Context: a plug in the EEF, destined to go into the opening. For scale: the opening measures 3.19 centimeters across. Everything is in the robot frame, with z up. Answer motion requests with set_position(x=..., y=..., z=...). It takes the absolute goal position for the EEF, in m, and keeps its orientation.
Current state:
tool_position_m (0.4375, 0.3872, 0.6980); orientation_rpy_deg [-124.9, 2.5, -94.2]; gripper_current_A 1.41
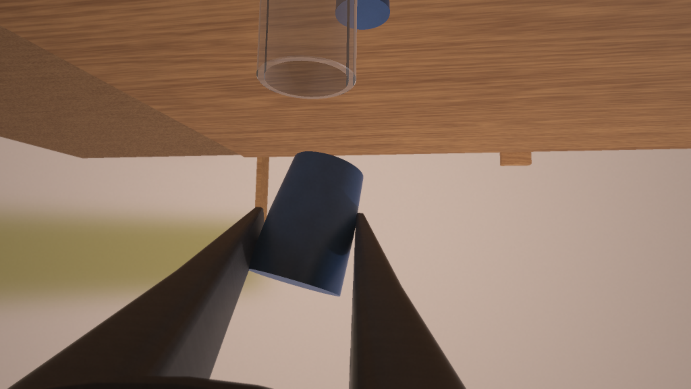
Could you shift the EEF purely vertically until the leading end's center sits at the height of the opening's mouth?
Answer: set_position(x=0.4375, y=0.3872, z=0.6641)
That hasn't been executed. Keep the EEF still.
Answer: set_position(x=0.4375, y=0.3872, z=0.6980)
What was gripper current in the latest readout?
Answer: 1.41 A
